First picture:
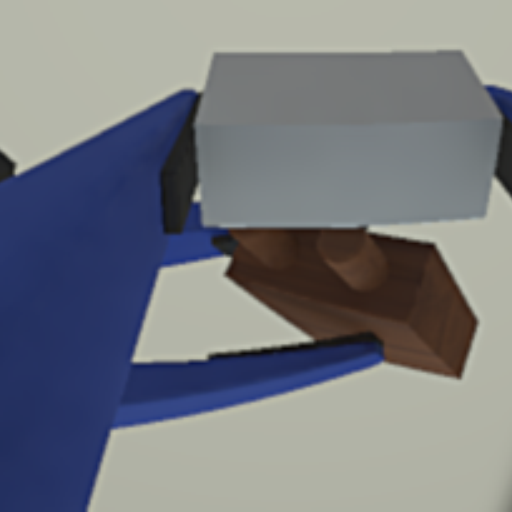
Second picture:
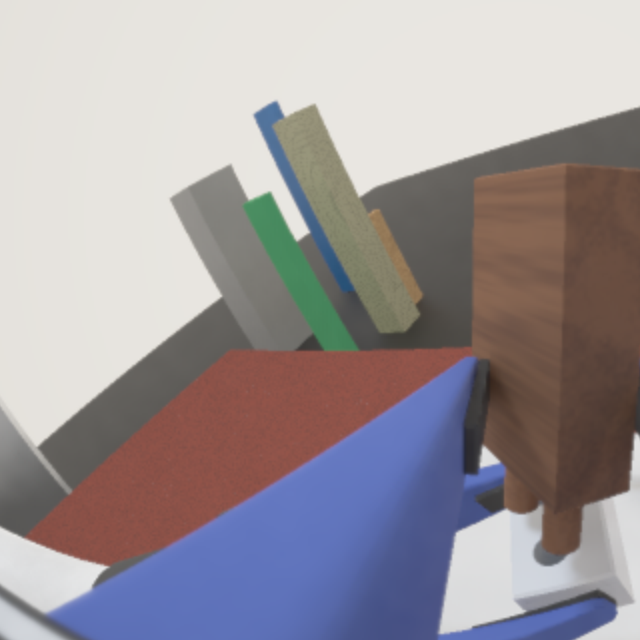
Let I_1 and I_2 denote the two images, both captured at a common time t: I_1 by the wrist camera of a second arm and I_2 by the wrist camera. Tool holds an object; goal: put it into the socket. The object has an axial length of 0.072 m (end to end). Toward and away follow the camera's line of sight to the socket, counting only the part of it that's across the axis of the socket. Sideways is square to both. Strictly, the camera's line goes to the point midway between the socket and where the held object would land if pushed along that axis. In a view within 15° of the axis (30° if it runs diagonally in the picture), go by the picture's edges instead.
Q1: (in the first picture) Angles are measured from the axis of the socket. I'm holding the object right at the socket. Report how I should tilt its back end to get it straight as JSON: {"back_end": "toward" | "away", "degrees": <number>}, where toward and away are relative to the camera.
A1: {"back_end": "toward", "degrees": 25}

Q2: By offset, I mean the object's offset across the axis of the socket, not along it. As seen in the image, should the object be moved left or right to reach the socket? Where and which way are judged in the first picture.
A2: Right

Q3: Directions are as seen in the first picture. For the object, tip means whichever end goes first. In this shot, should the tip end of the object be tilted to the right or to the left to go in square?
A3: It should be tilted to the right.
